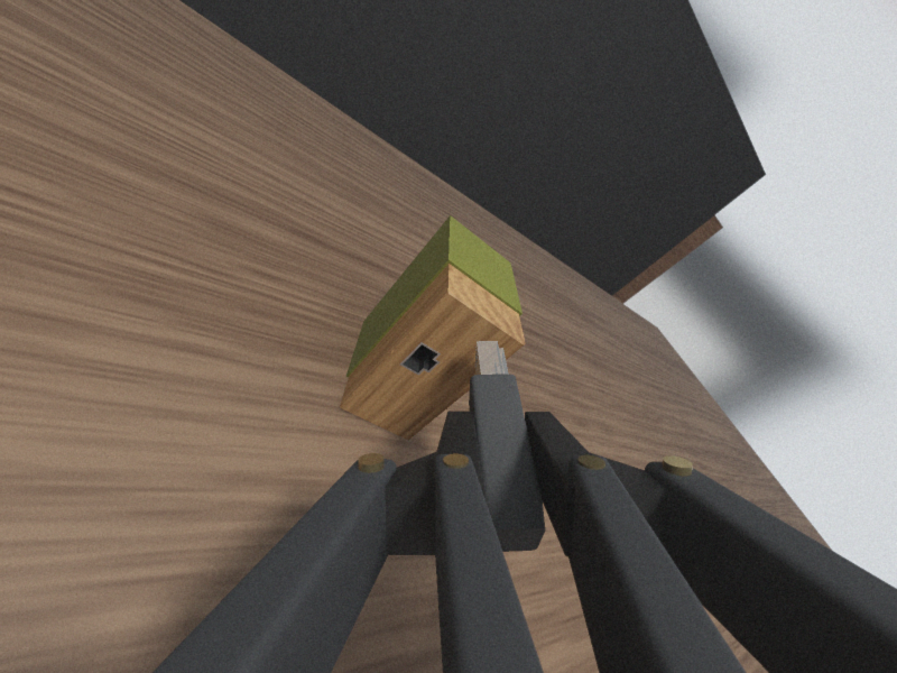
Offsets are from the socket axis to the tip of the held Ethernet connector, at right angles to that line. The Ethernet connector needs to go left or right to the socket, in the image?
Left
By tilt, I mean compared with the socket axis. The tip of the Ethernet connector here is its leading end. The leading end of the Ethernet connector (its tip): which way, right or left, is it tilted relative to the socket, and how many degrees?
Left, 3°
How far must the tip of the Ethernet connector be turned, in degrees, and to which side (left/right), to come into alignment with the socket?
3 degrees, right
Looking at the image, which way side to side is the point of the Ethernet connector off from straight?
Left
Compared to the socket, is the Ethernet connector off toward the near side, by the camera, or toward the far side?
Toward the near side, 9.4 mm.
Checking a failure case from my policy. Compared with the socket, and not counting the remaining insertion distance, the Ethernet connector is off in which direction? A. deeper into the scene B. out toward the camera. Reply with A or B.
B
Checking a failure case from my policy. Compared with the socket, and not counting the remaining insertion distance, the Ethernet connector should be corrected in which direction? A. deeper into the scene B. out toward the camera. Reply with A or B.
A
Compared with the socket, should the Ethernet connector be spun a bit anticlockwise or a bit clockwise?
clockwise
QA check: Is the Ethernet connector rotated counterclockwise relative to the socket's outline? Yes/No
Yes
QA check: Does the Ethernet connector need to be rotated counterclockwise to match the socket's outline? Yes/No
No
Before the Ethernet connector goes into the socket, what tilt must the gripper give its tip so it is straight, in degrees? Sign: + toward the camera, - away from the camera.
-5°
